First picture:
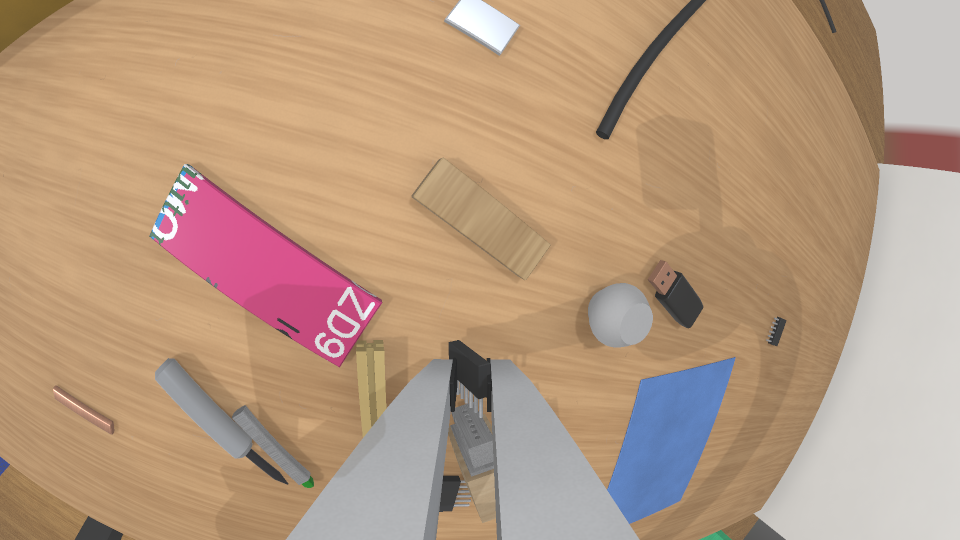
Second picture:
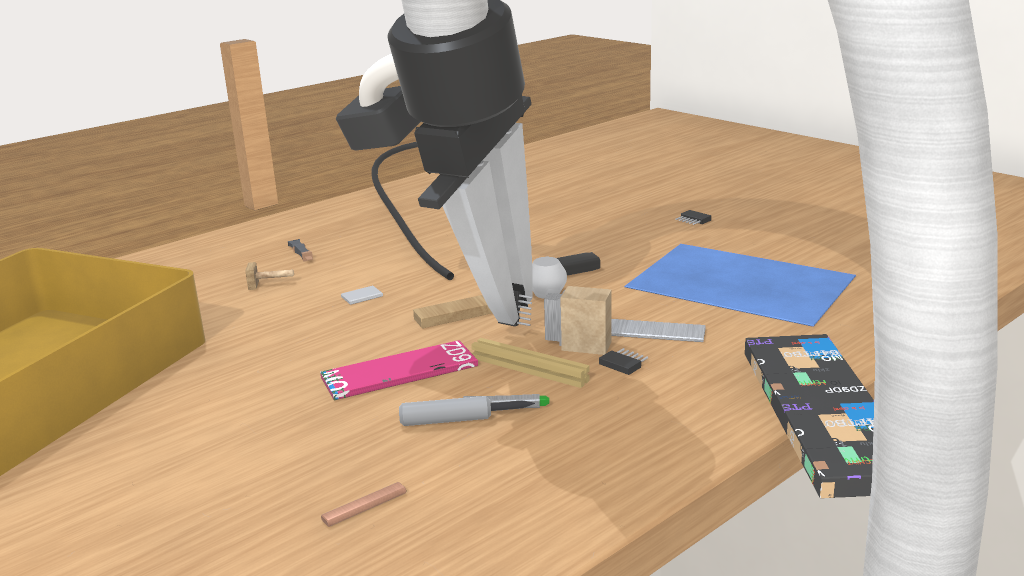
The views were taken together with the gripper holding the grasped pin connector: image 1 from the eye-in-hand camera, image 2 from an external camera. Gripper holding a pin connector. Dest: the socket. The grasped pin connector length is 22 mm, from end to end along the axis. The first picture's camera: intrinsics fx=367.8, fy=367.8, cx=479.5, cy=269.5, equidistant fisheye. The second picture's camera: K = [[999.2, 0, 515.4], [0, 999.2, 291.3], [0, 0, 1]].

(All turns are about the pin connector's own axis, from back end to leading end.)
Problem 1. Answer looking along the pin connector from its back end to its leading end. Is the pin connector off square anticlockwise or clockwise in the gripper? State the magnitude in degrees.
30 degrees anticlockwise
